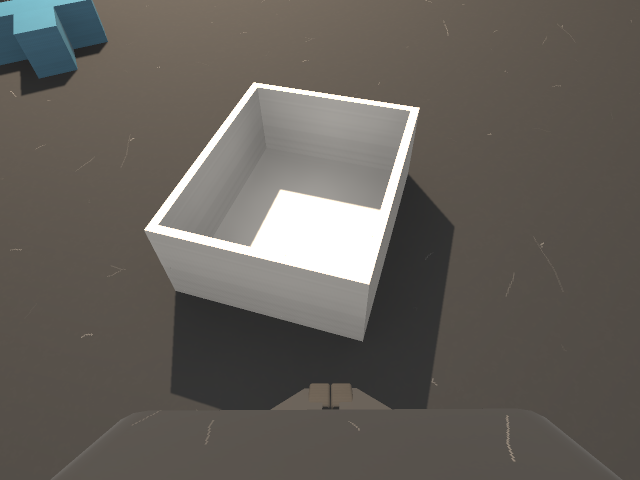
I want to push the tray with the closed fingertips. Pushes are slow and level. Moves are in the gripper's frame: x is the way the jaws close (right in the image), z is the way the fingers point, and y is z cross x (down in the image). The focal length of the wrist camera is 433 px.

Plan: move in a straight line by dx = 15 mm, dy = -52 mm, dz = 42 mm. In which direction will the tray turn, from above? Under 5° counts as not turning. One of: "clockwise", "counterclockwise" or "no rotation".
counterclockwise
